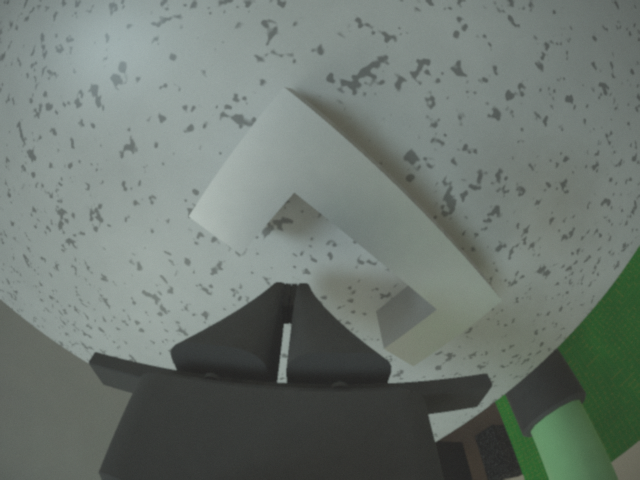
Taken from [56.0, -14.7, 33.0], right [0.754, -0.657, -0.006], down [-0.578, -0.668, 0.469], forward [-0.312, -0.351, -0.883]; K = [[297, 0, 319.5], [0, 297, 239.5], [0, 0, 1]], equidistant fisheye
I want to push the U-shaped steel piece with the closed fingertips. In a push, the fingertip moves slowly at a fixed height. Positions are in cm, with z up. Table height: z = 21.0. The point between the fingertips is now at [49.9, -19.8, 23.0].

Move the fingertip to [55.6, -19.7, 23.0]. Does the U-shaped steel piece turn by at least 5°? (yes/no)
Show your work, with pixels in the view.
The push goes from [292, 292] to [401, 211].
In the view, it goes mostly right.
The center of mass is at [376, 237]. Projected to the push's height, it's at [379, 245].
The push's line passes above the center of mass.
Pushing right, above the center of mass, turns it clockwise.
Answer: yes

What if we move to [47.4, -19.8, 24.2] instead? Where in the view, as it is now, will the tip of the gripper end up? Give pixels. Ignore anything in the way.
[249, 337]

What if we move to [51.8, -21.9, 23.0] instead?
[357, 298]
